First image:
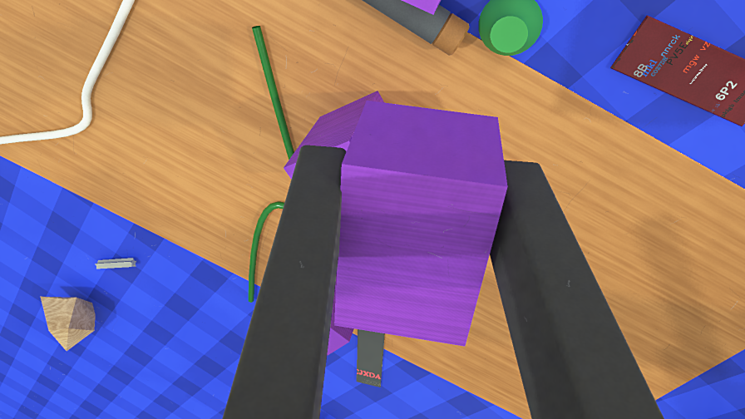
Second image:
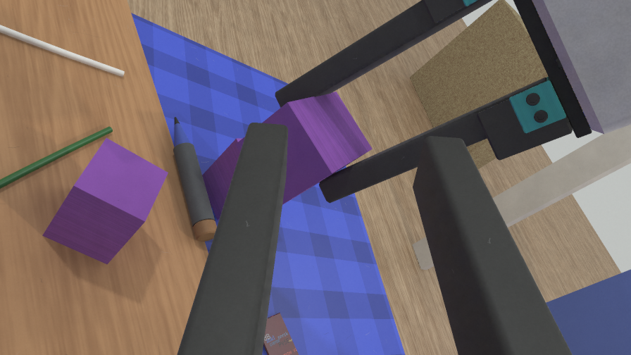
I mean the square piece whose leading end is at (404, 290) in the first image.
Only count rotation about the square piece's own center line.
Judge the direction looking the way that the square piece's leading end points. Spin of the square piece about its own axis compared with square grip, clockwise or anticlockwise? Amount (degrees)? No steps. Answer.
7 deg clockwise
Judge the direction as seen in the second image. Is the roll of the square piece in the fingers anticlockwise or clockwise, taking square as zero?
anticlockwise
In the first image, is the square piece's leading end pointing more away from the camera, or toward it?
away
